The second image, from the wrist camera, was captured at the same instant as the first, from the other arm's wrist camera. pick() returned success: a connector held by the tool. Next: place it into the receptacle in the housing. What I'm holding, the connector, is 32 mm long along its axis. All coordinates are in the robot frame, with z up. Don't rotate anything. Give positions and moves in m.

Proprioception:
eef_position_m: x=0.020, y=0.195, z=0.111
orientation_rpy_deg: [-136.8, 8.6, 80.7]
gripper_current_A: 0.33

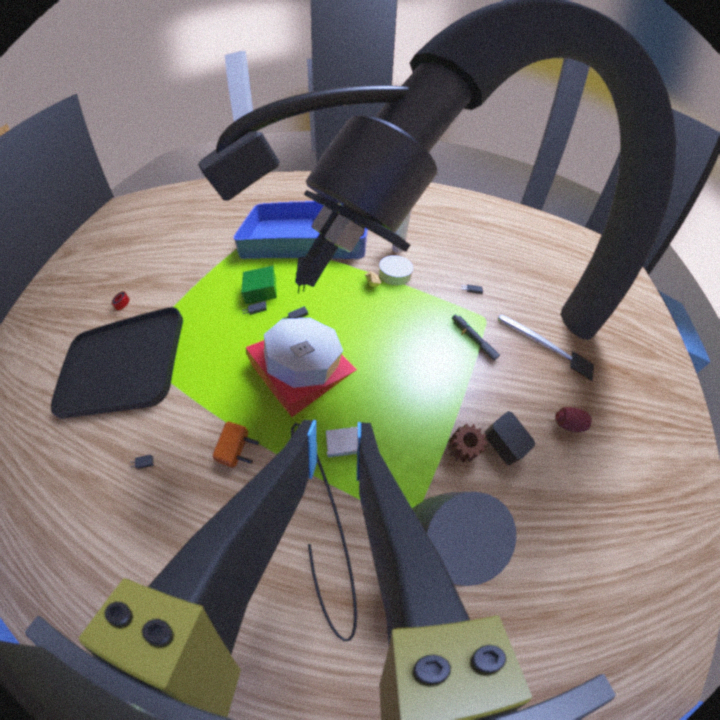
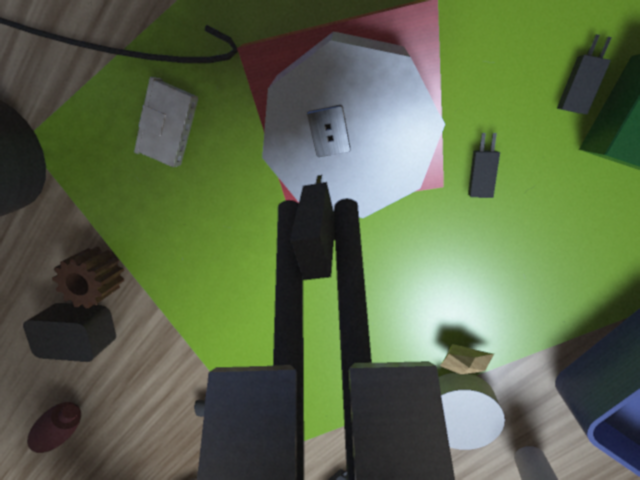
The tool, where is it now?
x=0.020, y=0.195, z=0.111
